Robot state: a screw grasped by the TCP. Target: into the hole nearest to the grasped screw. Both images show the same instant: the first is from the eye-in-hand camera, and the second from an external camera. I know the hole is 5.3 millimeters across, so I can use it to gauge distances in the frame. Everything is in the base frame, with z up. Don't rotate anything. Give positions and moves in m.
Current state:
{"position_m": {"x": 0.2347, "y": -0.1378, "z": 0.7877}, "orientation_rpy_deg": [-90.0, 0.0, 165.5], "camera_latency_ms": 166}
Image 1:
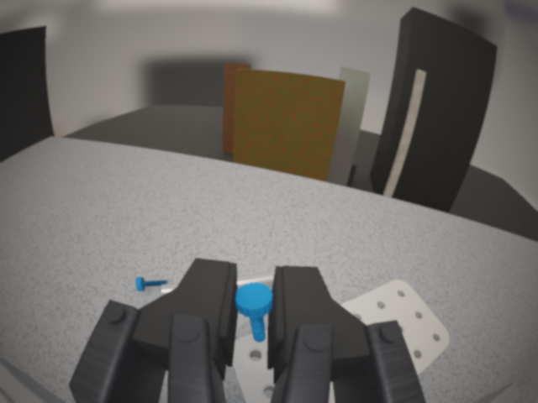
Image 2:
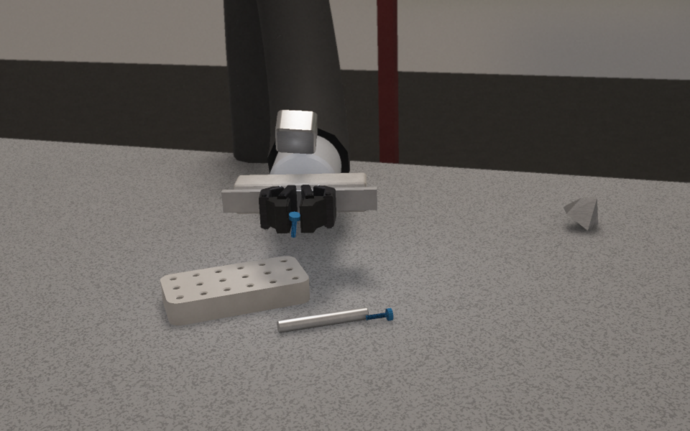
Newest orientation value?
[-90.0, 0.0, 165.5]
